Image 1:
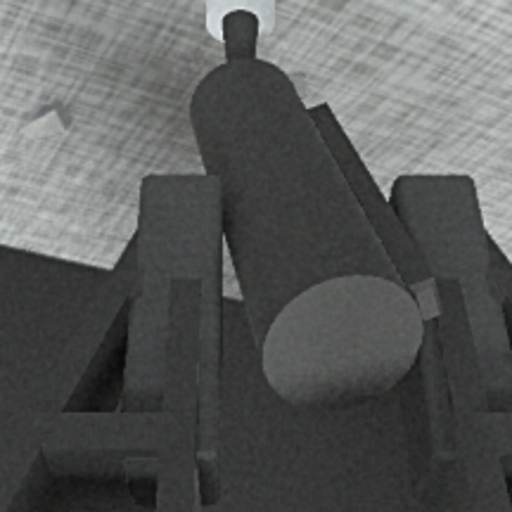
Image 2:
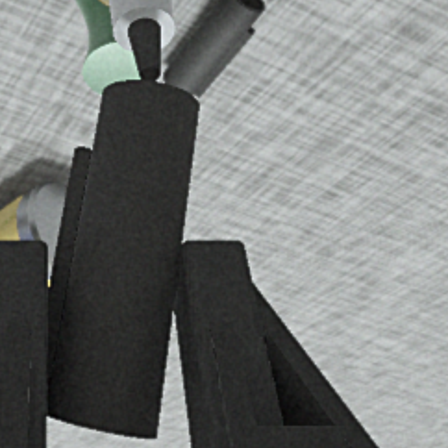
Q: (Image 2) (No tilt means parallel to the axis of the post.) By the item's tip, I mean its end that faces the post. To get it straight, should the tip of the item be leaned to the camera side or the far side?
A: Lean it 23° to the far side.
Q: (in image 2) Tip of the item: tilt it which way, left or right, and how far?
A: 15° to the left
